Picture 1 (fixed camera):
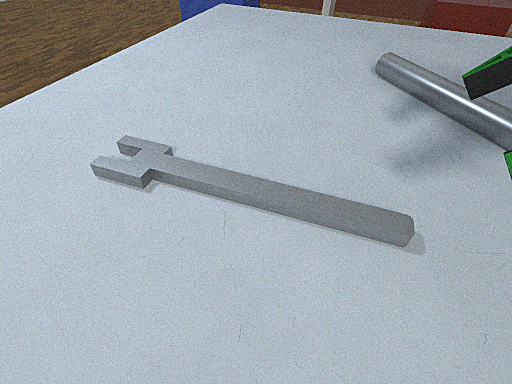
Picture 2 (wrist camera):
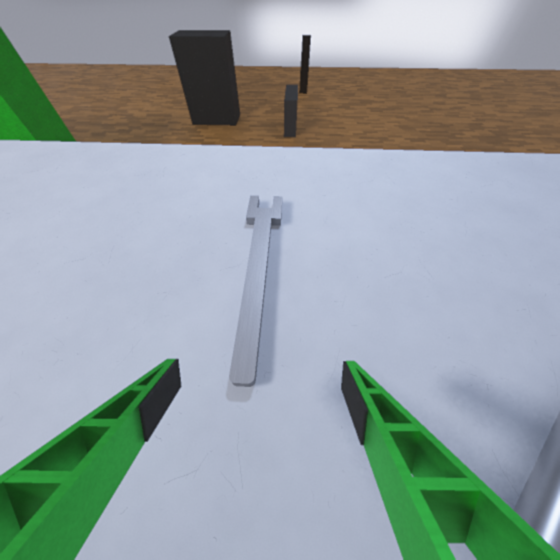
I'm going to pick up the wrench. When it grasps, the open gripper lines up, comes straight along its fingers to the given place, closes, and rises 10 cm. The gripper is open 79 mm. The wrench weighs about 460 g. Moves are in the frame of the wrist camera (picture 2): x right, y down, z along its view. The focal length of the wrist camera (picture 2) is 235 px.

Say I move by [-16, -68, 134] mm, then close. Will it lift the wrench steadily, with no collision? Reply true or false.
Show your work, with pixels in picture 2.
Open fingertips: [218, 258] and [292, 259]
Their height above the table: 10 mm
Way in: clear.
The fingers overlap it by 12 mm from their tips.
Width at the pads: 19 mm
Once gripped, the pads press on it head-on.
Weight: about 460 g
Center of mass: [258, 258]
The pads can hold that.
Answer: true

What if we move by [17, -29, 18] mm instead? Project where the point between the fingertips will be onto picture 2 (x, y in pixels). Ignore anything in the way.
[293, 310]

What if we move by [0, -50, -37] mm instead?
[251, 266]

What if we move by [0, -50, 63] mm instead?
[267, 274]

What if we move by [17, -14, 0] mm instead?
[295, 344]

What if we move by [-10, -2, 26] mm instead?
[248, 353]

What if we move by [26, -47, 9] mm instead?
[312, 278]

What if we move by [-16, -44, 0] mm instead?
[228, 283]

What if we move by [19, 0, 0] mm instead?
[298, 373]
